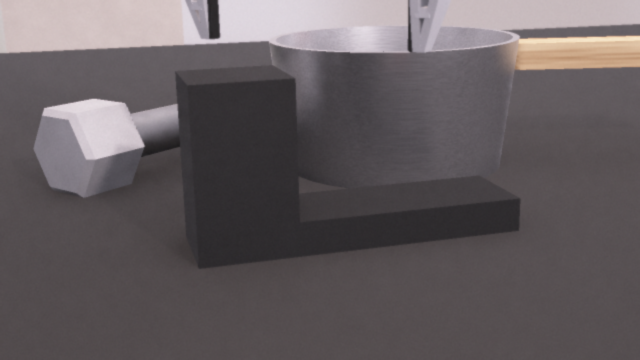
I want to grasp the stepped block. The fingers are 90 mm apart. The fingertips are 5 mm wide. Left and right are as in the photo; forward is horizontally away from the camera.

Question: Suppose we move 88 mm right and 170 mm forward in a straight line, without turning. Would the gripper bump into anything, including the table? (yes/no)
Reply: no
